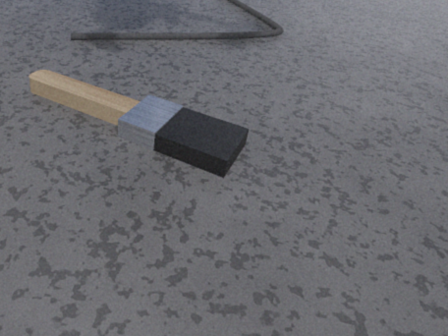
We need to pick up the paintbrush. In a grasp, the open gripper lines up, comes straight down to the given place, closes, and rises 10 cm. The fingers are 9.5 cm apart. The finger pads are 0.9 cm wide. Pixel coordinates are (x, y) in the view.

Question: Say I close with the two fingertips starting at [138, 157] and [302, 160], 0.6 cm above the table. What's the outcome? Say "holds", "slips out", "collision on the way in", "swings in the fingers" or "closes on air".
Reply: slips out
